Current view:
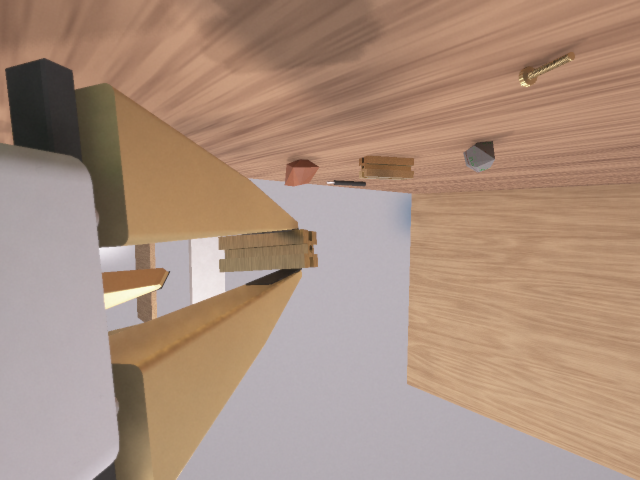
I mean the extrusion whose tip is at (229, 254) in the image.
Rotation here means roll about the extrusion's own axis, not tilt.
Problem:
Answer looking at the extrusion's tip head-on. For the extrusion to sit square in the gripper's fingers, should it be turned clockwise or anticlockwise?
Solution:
Clockwise
